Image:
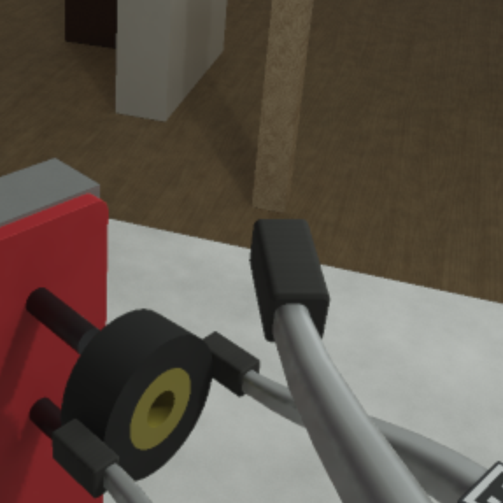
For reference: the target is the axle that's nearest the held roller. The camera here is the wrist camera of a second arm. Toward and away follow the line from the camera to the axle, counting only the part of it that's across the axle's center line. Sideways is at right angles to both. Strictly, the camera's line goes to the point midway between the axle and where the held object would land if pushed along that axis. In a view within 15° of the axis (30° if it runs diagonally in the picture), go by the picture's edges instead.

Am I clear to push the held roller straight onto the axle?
No. Swing the held roller's rear end 4° toward the bottom of the picture, pivoting on its leading end. Shift the held roller 3.1 mm toward the top of the picture and 4.6 mm to the far side. Then slide it straight on.

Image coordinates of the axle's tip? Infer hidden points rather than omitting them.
(90, 342)

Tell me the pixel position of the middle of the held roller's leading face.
(116, 378)

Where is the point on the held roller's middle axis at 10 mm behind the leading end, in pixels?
(142, 396)

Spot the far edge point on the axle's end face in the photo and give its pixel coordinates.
(97, 348)

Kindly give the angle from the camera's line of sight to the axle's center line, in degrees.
53

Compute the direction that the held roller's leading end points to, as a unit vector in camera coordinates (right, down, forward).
[-0.70, -0.30, 0.65]

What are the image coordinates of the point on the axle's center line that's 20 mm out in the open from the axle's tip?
(135, 378)

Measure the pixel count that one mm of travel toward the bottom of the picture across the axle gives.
3.5

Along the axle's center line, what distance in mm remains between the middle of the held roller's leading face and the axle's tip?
18.0 mm

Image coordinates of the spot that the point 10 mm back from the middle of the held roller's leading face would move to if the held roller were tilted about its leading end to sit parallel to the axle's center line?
(140, 398)

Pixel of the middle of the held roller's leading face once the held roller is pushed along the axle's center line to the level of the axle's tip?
(75, 345)
